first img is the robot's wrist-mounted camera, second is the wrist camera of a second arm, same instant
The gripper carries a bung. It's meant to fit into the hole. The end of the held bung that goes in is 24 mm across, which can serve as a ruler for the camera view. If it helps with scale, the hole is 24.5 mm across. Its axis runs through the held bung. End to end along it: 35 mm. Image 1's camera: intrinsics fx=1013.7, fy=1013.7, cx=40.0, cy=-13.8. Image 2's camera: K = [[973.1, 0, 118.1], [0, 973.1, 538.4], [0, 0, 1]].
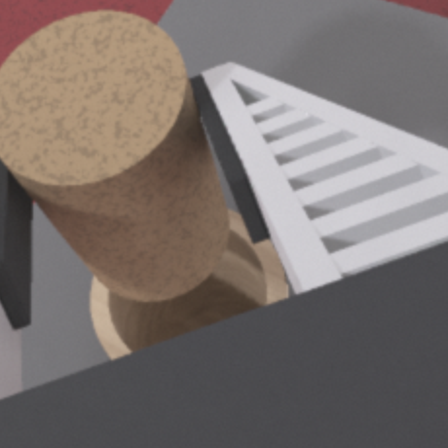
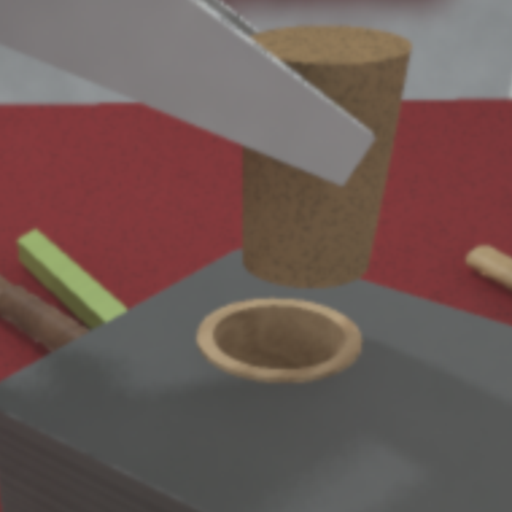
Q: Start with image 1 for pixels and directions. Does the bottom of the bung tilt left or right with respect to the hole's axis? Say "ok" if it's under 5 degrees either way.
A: ok
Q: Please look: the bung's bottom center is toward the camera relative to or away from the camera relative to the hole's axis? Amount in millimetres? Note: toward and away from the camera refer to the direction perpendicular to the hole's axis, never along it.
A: Away, 4 mm
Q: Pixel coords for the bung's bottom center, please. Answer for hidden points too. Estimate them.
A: (154, 229)
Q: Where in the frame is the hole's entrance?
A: (185, 291)
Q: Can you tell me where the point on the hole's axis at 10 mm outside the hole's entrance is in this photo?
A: (171, 262)
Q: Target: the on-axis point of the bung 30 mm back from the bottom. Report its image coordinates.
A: (95, 116)
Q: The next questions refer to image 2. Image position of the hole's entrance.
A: (278, 335)
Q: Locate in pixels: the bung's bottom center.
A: (304, 261)
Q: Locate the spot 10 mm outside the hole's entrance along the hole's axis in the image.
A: (282, 285)
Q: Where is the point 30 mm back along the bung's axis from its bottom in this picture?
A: (323, 80)
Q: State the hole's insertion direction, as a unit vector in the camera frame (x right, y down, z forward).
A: [0.03, 0.76, 0.65]
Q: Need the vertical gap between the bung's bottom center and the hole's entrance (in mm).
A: 14 mm
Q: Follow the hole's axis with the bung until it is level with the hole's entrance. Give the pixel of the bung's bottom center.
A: (298, 332)
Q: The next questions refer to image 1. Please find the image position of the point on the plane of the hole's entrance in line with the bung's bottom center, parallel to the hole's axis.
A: (174, 270)
